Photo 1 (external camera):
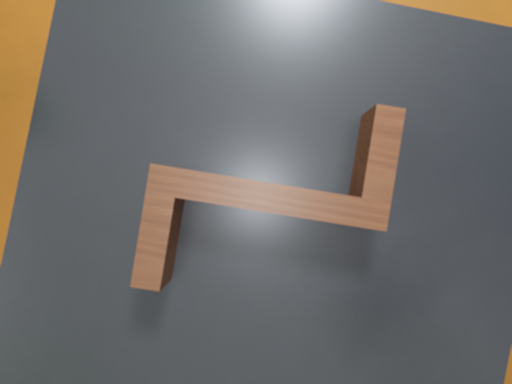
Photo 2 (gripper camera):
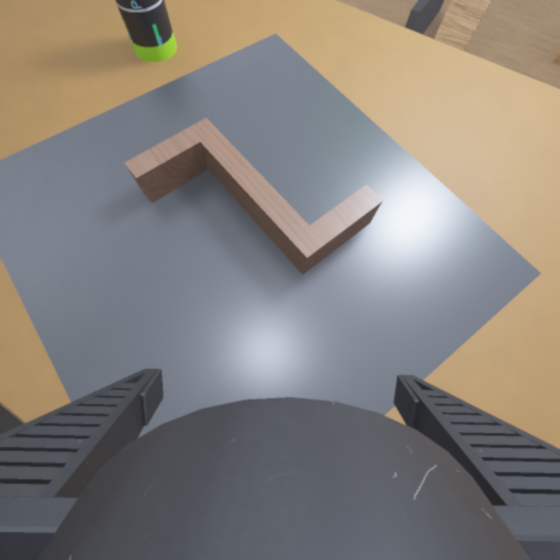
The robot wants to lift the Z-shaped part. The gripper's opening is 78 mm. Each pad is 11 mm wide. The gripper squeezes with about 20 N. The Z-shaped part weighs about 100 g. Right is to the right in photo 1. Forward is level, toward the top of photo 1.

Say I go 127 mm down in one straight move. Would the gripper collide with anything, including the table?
Yes
